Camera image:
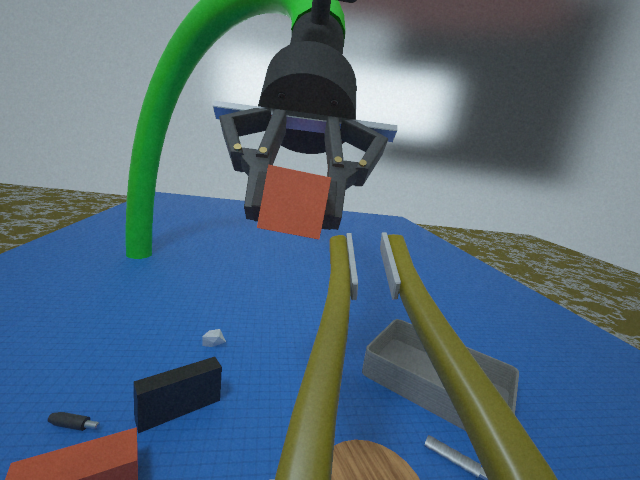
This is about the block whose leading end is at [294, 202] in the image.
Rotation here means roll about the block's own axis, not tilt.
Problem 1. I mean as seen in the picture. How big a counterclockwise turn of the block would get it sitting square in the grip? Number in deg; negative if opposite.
4
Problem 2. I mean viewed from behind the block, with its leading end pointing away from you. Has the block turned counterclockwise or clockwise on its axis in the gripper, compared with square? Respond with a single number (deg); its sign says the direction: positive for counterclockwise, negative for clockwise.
4
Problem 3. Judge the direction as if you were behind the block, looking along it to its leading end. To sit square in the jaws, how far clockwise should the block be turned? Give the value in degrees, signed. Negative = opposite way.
4
